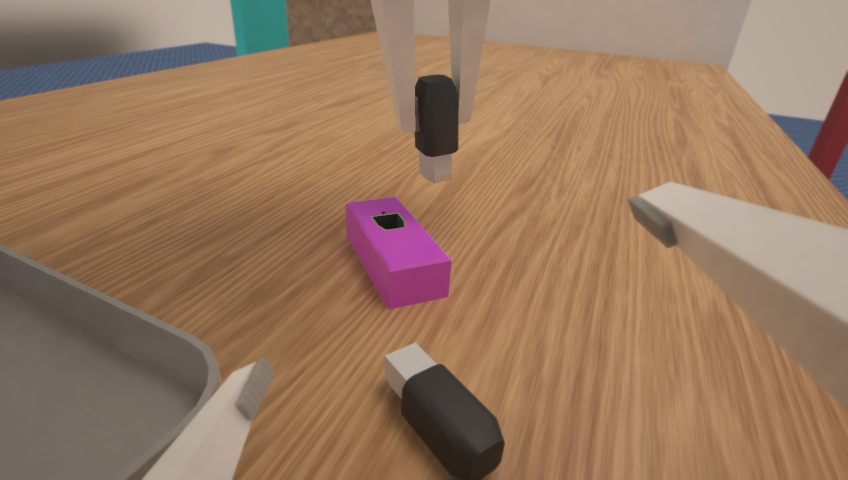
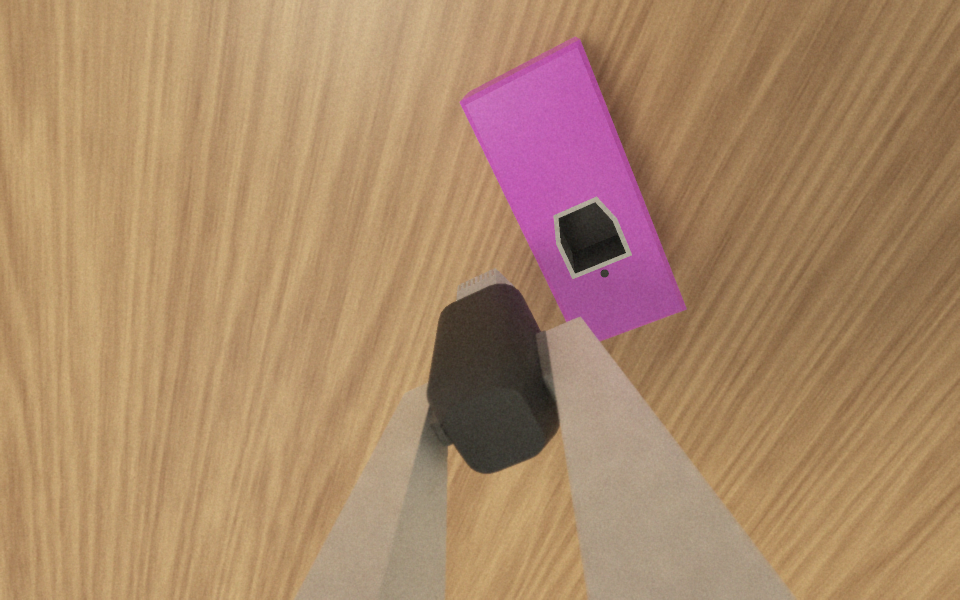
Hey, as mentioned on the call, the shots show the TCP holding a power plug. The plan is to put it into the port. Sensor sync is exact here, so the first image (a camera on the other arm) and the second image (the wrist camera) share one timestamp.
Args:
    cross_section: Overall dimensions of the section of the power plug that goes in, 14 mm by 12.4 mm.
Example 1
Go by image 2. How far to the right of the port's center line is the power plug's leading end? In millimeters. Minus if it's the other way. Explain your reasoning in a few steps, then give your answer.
Tip at (491, 303), port at (588, 237)
Gap along the axis ≈ 22.3 mm
Pushed straight in, it lands at (497, 264)
Its miss has a component of 90.9 px to the left
Scale that way ≈ 4.15 px/mm
Offset = 90.9 / 4.15 = 21.9 mm
So: -21.9

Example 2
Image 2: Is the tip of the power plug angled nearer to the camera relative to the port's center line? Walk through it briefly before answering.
If it were straight, the power plug would be seen about 26° from end-on
It's seen about 23° from end-on
Its back end leans 26 - 23 = 3° nearer to the camera, so its tip points further from the camera
So: no

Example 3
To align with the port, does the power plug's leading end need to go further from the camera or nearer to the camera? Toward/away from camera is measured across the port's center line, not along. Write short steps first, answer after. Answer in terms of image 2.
Image 2: tip at (491, 303), port at (588, 237)
Image 1: tip at (437, 176), port at (390, 221)
Let g be the gap along the axis, d the offset away from image 2's camera, and s the offset to the right in image 2
s ≈ -21.9 mm
In image 2 it looks 9.2 mm out along the axis: 0.34 g + 0.92 d + 0.21 s = 9.2
In image 1 it looks 22.2 mm out along the axis: 0.89 g + 0.46 d + 0.03 s = 22.2
Solving: g = 22.2 mm, d = 6.8 mm
So: nearer

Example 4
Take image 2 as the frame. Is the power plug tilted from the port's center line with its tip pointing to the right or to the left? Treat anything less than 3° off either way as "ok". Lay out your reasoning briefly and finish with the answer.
Tip at (491, 303)
30 mm back along its center line: (493, 375)
If it were straight, that would be at (477, 381)
The difference has a component of 15.7 px to the right
At about 5.95 px/mm, that's 15.7 / 5.95 = 2.6 mm
Its back end leans asin(2.6 / 30) = 5° that way, so its tip points to the left
So: left
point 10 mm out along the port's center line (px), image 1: (390, 203)
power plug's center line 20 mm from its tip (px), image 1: (436, 136)
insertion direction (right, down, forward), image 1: [-0.05, 0.87, 0.49]
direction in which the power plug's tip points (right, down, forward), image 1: [0.04, 0.85, 0.52]
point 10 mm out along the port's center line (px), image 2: (591, 252)
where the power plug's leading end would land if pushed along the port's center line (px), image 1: (434, 217)

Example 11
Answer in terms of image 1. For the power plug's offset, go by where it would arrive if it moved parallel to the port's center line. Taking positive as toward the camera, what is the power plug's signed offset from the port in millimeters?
-6.4 mm

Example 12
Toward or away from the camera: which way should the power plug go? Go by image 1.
Toward the camera
